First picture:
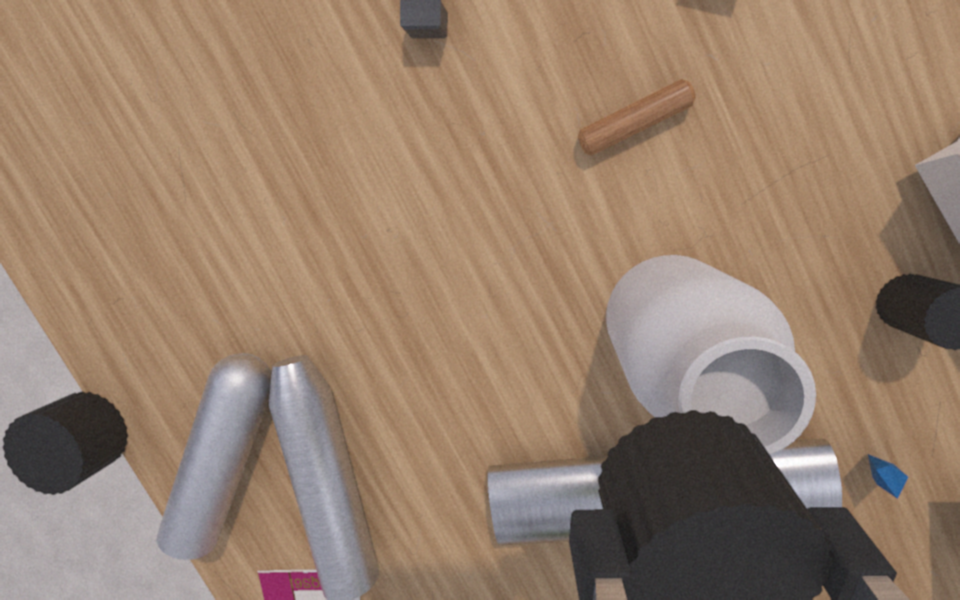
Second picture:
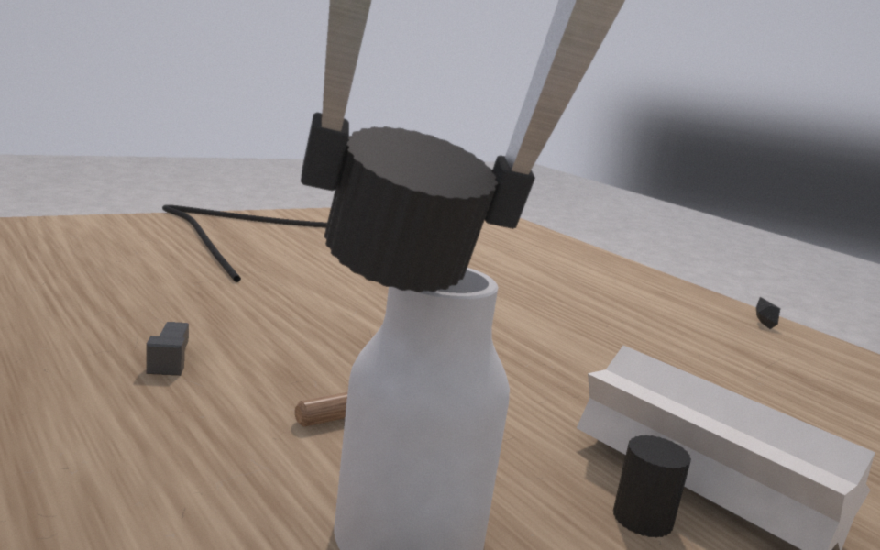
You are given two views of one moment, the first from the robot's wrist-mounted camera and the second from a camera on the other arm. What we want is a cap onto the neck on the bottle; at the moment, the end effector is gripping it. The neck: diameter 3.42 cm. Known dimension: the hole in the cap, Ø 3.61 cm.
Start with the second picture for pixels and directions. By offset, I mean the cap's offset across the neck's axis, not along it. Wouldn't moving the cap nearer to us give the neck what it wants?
No
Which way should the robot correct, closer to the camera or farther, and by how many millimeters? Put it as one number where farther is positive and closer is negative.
+19.2 mm
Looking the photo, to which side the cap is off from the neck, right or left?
Left
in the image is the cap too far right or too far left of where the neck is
too far left
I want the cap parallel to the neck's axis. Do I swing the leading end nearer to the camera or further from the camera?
Nearer
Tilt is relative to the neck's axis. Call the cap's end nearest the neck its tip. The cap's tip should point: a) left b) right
b
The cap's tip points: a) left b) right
a
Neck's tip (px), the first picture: (746,400)
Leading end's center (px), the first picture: (680,477)
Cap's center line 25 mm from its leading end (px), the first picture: (720,565)
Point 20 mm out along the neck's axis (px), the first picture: (778,434)
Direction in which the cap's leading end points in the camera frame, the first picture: [0.00, -0.44, 0.90]
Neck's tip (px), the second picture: (444,277)
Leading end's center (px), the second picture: (396,249)
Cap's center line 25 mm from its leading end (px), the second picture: (420,171)
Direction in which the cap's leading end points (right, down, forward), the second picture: [-0.28, 0.83, 0.49]
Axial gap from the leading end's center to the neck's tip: 12.4 mm
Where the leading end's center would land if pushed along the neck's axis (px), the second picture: (391,291)
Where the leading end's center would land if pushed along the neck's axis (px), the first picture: (669,453)
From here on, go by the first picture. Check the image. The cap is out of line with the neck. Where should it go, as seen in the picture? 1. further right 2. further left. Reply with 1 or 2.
1
